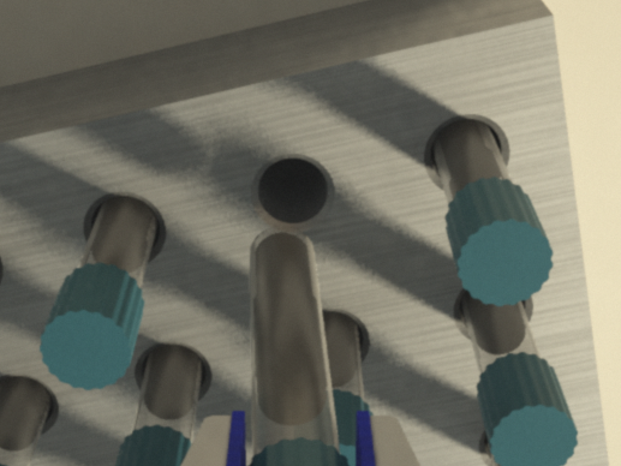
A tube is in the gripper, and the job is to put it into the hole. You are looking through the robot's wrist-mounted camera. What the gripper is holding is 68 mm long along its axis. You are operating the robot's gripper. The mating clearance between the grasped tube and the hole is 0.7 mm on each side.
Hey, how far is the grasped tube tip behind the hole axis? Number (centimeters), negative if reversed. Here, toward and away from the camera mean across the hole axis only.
0.29
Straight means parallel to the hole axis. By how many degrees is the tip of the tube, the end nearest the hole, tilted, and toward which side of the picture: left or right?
3° to the left
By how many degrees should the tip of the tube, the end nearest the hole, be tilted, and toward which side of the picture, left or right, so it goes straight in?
3° to the right
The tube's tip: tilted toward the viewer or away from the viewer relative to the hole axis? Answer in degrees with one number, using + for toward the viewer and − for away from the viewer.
1
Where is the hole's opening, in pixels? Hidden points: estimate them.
(292,193)
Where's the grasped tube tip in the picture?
(281,252)
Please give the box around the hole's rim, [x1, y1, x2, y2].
[258, 160, 327, 226]
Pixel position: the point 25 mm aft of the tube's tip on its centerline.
(288,342)
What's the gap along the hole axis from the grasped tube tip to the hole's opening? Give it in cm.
1.52 cm
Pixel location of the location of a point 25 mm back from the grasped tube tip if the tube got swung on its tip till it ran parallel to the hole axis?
(278,338)
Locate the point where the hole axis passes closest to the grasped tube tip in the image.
(292,234)
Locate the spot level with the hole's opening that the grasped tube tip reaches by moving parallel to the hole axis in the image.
(283,211)
